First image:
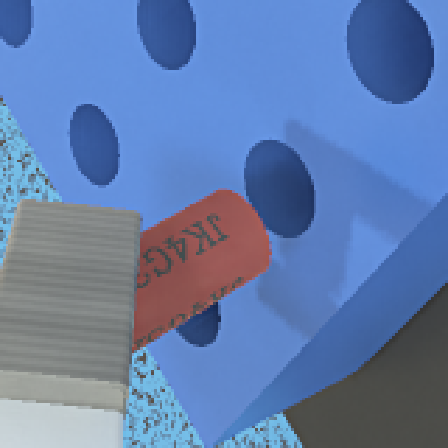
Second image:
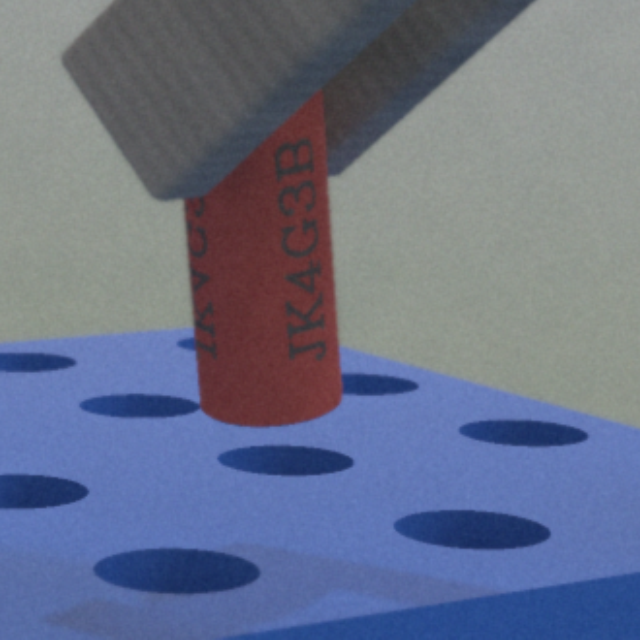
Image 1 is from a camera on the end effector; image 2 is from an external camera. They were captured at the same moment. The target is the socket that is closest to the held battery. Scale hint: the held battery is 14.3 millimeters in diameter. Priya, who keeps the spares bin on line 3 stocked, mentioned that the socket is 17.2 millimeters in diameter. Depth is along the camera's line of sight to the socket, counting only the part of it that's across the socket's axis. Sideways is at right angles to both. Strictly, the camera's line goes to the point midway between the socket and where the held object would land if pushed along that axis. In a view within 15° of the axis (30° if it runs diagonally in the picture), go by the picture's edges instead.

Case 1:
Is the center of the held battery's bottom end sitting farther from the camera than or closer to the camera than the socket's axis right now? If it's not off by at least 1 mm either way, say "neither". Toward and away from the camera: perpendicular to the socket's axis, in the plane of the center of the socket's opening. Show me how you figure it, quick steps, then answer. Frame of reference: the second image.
The second image: tip at (271, 403), socket at (176, 570)
The first image: tip at (240, 230), socket at (278, 188)
Let g be the gap along the axis, d the offset away from the second image's camera, and s the offset to the right in the second image
s ≈ 9.3 mm
In the second image it looks 16.6 mm out along the axis: 0.96 g + 0.27 d - 0.01 s = 16.6
In the first image it looks 4.0 mm across the axis (down is positive): -0.99 d + 0.17 s = 4.0
Solving: g = 18.1 mm, d = -2.4 mm
Answer: closer
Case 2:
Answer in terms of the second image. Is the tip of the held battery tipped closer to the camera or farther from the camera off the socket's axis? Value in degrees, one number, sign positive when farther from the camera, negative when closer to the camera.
9
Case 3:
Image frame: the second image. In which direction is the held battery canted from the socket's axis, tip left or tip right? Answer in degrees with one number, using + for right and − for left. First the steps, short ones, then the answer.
Tip at (271, 403)
20 mm back along its center line: (257, 212)
If it were straight, that would be at (274, 205)
The difference has a component of 18.3 px left
At about 10.16 px/mm, that's 18.3 / 10.16 = 1.8 mm
Its rear end leans asin(1.8 / 20) = 5° that way, so its tip points right
Answer: 5
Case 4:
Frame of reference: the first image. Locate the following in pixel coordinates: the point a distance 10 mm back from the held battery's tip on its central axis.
(191, 259)
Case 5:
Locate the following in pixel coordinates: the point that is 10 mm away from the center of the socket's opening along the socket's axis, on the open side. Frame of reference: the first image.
(235, 204)
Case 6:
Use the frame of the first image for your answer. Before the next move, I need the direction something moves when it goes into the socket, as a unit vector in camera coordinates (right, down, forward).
[0.75, -0.13, 0.65]
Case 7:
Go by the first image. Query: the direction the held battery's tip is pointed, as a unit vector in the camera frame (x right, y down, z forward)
[0.76, -0.29, 0.58]
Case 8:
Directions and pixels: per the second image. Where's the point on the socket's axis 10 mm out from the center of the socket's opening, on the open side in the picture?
(178, 474)
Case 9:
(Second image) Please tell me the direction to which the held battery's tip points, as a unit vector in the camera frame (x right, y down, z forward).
[0.09, 0.97, 0.24]
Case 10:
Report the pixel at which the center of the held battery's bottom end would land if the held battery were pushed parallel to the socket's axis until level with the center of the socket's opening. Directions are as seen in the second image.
(268, 579)
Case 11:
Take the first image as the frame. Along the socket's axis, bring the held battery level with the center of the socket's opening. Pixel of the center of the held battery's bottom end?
(320, 200)
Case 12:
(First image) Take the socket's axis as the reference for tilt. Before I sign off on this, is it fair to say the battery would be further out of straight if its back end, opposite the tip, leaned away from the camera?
Yes
